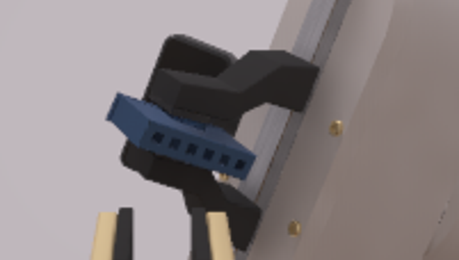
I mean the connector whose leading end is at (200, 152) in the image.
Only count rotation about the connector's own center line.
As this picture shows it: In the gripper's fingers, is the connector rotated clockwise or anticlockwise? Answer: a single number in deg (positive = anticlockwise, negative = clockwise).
-4.1
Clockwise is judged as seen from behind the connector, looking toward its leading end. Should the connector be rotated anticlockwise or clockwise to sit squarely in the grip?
clockwise
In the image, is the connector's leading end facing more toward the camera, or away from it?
toward
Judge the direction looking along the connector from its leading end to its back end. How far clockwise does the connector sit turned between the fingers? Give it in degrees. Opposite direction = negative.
4.1
